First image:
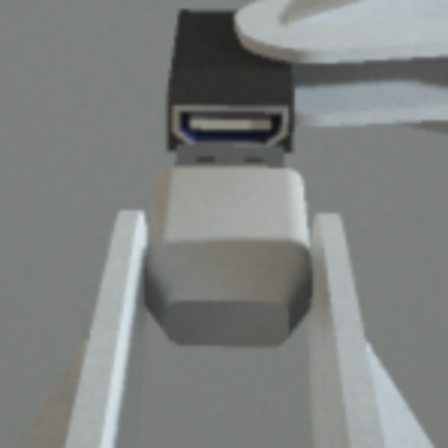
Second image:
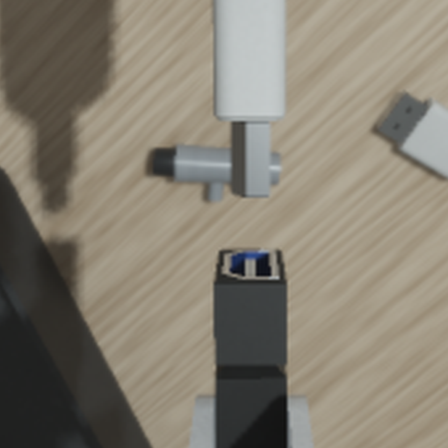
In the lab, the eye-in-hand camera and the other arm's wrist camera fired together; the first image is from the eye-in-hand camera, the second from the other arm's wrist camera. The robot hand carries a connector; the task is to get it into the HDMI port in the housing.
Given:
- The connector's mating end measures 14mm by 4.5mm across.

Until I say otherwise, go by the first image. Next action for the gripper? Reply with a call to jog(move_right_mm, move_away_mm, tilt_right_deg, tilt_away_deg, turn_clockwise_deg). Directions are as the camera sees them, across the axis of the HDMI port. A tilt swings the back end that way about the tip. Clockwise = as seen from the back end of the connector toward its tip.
jog(0.0, 0.0, 0, 0, 0)
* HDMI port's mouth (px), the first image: (230, 127)
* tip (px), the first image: (229, 159)
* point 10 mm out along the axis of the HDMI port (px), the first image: (229, 161)
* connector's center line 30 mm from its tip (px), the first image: (228, 293)
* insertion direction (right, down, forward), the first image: [0.02, -0.35, 0.94]
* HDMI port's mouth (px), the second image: (250, 263)
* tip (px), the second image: (250, 189)
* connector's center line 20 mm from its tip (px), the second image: (249, 23)
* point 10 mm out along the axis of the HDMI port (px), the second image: (249, 183)
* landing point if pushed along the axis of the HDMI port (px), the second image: (250, 263)
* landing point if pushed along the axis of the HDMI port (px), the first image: (230, 127)
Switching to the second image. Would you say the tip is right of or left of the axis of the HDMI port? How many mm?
0 mm
